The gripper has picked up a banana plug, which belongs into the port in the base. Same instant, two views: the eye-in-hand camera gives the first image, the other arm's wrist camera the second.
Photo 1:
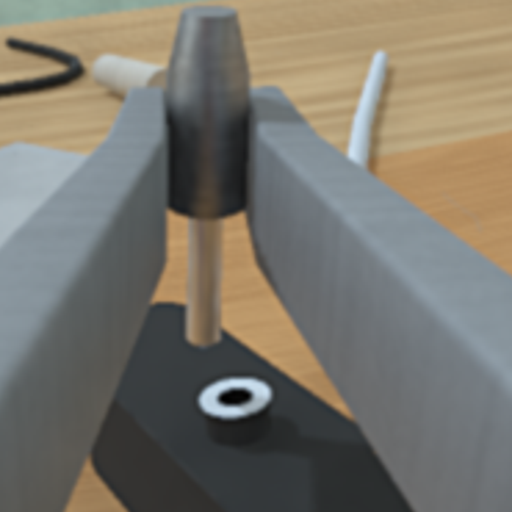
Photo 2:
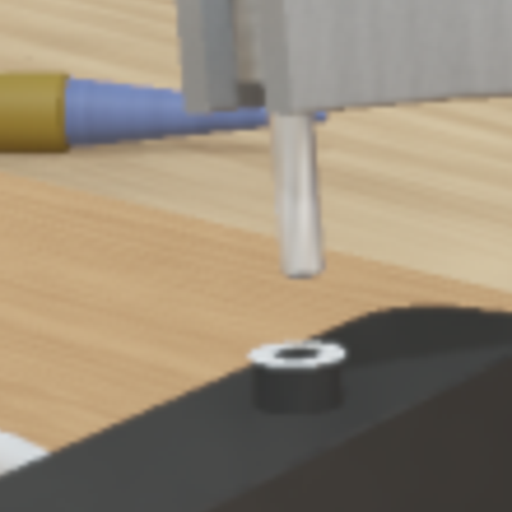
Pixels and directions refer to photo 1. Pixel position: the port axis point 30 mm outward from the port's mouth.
(206, 168)
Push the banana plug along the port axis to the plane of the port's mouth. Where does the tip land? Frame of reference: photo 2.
(306, 362)
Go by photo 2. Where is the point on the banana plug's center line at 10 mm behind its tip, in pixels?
(295, 166)
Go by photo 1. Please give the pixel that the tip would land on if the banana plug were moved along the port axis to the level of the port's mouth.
(210, 395)
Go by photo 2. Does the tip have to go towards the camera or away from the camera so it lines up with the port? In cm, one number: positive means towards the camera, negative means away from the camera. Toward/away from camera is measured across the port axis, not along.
-0.30
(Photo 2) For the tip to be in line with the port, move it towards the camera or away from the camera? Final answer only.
away
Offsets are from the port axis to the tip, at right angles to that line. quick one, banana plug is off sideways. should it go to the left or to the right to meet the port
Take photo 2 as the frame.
to the left
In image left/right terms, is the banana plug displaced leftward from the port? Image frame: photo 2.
No
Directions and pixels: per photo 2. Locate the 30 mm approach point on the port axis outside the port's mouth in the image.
(287, 28)
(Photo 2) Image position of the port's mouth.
(297, 354)
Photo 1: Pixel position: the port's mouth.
(235, 397)
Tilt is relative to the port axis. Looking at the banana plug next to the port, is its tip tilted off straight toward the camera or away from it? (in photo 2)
Its tip is tilted off toward the camera.
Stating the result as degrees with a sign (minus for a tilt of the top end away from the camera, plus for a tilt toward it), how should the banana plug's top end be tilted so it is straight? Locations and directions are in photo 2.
+7°
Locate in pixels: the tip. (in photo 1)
(203, 341)
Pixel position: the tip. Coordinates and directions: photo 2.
(303, 277)
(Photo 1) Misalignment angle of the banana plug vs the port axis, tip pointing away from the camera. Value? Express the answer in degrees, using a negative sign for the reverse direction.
+2
